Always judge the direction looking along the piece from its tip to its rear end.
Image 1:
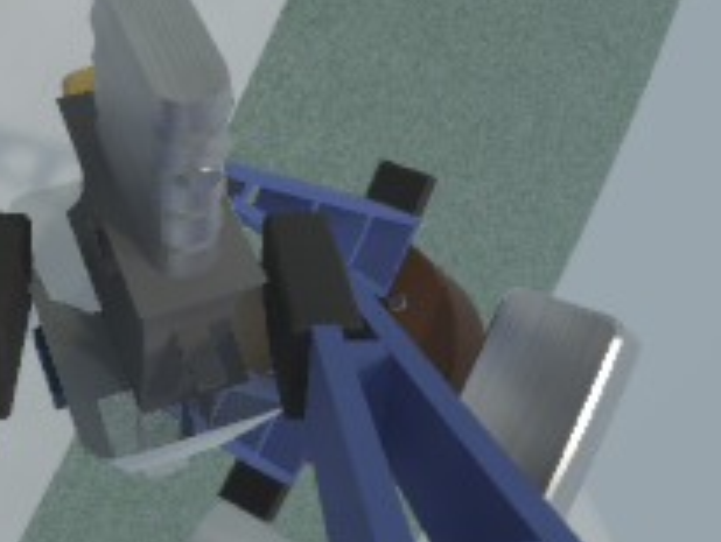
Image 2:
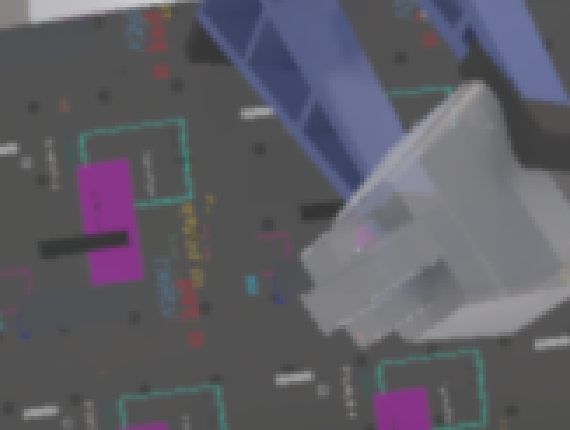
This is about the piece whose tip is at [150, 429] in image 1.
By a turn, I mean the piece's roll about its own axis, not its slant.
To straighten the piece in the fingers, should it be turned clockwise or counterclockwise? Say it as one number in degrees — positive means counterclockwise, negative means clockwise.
19
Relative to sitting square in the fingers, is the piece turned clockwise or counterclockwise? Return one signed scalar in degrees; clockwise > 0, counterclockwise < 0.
19
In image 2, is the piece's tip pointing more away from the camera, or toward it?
toward
